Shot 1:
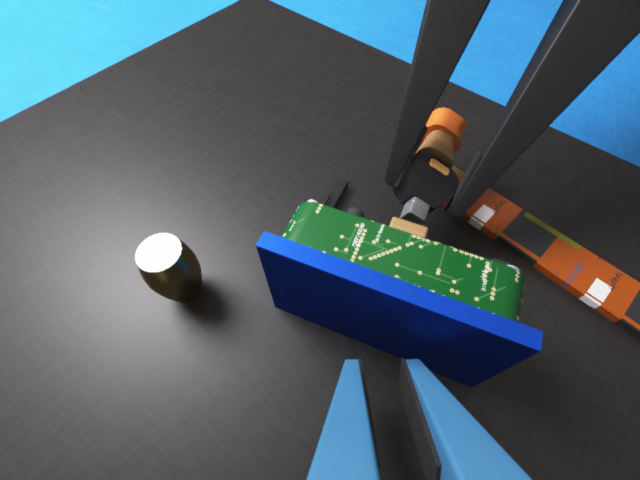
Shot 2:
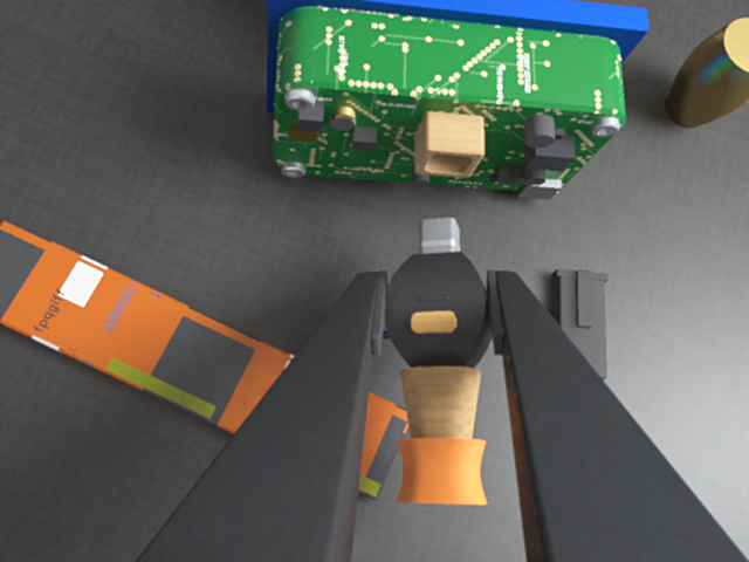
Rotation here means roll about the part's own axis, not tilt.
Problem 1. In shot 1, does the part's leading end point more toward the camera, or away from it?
Toward
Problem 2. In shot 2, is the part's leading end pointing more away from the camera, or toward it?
Away
